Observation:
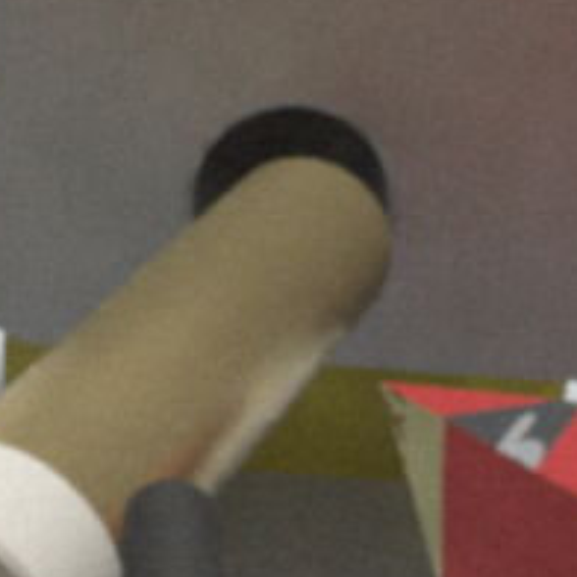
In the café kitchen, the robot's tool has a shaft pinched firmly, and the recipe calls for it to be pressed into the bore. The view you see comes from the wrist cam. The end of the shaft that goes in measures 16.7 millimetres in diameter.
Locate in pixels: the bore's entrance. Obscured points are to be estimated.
(290, 204)
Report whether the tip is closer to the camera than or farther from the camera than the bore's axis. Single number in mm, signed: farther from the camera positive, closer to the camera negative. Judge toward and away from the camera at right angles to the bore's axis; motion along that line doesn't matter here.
1.0
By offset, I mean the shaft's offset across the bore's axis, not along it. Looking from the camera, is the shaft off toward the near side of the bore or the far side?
Far side
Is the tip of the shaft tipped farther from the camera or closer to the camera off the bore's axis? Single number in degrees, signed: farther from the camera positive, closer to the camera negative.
3
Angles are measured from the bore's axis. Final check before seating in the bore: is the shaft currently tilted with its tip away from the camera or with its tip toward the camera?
It is tilted with its tip 3° away from the camera.
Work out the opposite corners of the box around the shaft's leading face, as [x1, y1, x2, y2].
[219, 158, 392, 330]
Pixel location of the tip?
(304, 246)
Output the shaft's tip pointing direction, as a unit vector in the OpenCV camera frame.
[0.39, -0.43, 0.82]
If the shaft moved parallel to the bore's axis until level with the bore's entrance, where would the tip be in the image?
(303, 214)
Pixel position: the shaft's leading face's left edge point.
(219, 241)
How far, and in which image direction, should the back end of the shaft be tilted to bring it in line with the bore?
18° to the right
